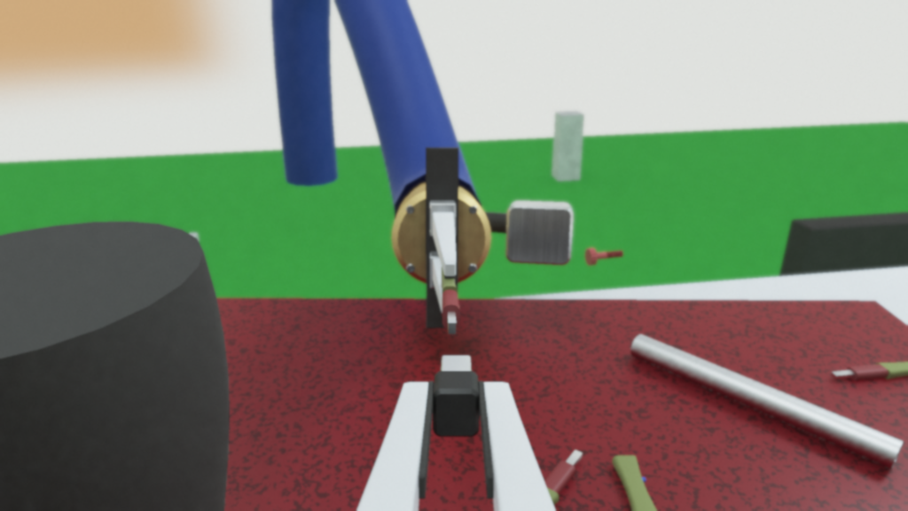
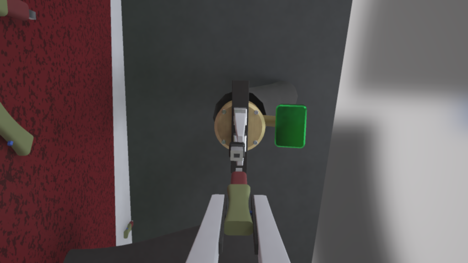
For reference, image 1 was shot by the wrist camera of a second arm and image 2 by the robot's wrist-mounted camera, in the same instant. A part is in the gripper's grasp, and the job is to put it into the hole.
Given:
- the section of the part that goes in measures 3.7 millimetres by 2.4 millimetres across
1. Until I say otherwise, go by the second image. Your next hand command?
Move the part 2 mm left and 1 mm up in the image. Then push it straight in.
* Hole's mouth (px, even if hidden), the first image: [456, 371]
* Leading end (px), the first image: [452, 328]
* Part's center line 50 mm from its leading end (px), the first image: [448, 287]
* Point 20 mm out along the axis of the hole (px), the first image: [456, 344]
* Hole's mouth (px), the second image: [236, 155]
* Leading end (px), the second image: [238, 169]
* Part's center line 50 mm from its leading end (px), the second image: [238, 207]
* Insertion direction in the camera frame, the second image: [0.01, -0.17, 0.99]
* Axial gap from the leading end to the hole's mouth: 30 mm
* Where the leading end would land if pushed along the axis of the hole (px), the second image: [238, 157]
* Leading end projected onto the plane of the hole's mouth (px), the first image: [451, 365]
